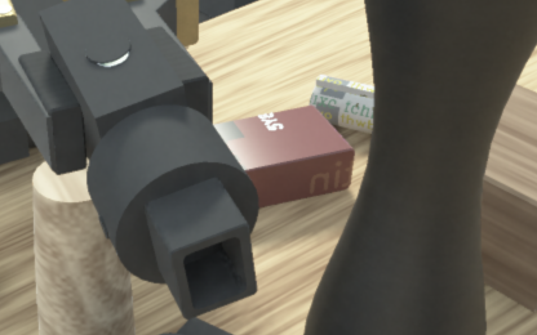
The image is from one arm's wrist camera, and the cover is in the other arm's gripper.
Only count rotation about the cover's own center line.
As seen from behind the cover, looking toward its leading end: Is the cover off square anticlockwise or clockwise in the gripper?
Clockwise
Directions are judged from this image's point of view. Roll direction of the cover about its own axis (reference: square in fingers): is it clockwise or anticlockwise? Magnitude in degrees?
11° anticlockwise
